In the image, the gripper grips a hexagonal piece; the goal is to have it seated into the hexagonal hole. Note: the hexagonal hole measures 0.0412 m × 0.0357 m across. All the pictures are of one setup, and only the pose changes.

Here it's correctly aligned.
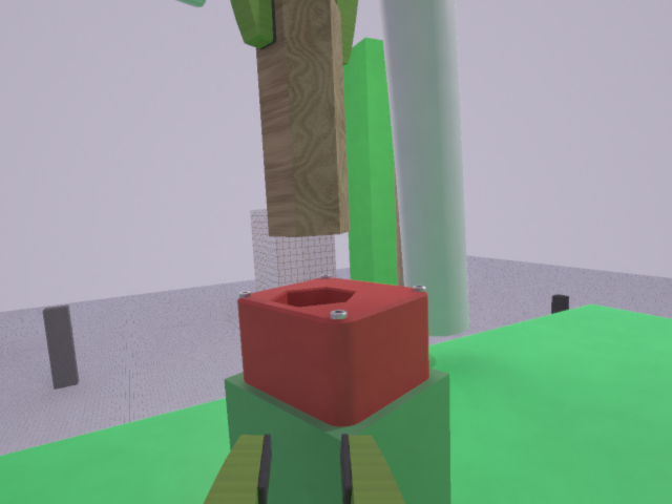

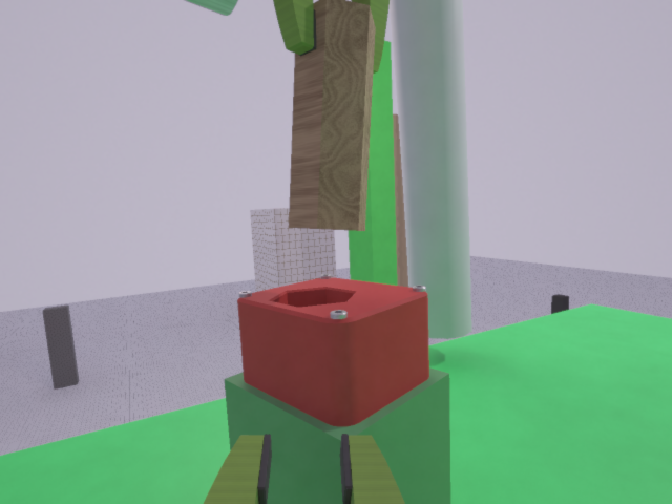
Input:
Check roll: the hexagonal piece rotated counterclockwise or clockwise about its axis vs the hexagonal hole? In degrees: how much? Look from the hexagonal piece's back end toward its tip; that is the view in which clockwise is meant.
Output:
1° counterclockwise
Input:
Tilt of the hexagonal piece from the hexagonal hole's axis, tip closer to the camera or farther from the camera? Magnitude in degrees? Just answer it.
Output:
3° closer
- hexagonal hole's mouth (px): (313, 295)
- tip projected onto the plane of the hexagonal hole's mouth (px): (330, 291)
